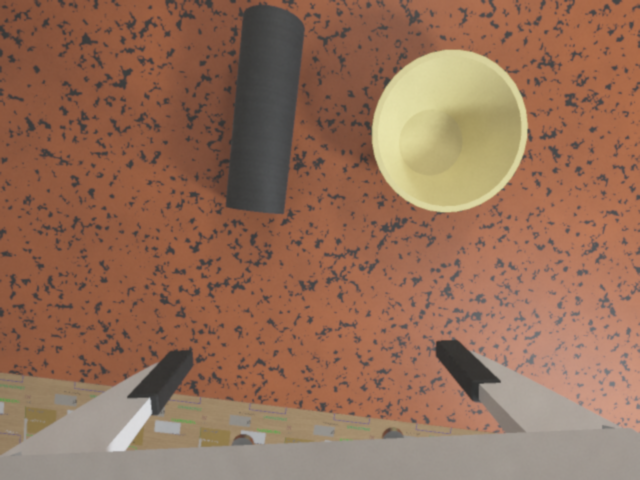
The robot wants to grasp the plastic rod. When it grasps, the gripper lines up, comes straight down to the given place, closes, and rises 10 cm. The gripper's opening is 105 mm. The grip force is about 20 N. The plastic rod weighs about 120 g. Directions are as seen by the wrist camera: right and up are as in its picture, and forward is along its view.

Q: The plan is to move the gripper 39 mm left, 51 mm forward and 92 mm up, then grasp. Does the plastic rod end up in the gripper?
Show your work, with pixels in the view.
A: Open fingertips: (161, 171) and (339, 166)
Their height above the table: 35 mm
Way in: clear.
The fingers overlap it by 3 mm from their tips.
They meet a corner or a slope.
That's too steep for friction to hold.
Answer: No.

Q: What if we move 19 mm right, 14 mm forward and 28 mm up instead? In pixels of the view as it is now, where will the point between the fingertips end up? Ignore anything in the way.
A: (355, 283)

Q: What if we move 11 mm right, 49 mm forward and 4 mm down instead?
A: (336, 330)
